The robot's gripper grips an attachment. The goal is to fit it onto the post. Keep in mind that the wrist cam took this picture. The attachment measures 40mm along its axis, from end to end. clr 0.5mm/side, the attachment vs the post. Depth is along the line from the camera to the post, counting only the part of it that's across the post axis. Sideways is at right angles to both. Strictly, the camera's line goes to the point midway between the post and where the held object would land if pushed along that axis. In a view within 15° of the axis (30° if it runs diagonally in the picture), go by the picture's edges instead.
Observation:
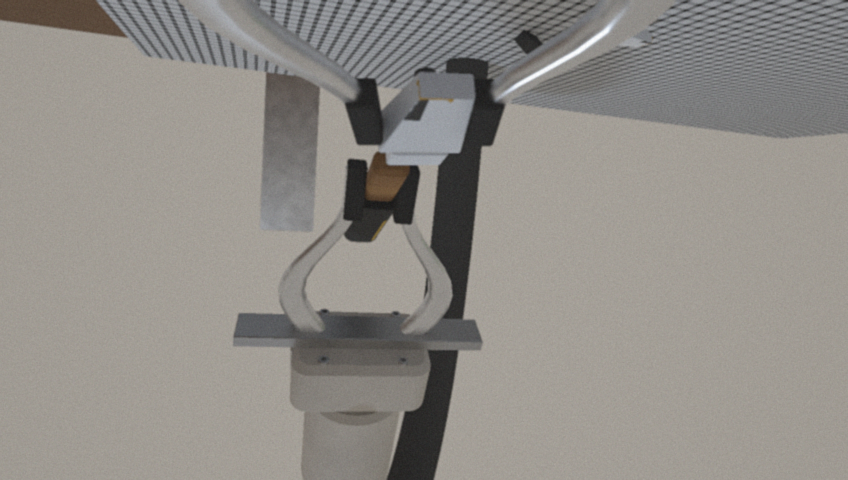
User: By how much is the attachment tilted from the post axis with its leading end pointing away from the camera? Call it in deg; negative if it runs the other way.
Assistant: -1
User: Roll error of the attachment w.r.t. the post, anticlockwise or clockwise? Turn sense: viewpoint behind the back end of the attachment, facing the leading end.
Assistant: Anticlockwise
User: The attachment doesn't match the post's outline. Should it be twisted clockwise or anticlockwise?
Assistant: clockwise
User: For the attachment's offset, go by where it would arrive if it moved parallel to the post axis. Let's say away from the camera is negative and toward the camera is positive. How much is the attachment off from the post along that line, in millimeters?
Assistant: -3.1 mm
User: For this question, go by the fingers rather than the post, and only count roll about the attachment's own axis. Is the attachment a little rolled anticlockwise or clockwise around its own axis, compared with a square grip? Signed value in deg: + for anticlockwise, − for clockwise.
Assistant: 4
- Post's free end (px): (392, 162)
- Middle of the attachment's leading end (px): (412, 144)
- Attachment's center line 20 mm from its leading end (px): (427, 119)
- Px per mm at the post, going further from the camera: 2.9
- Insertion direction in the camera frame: [-0.20, 0.16, 0.97]
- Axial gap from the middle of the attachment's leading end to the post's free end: 0.0143 m
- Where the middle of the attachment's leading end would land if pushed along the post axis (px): (404, 158)
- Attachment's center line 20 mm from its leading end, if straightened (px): (425, 119)
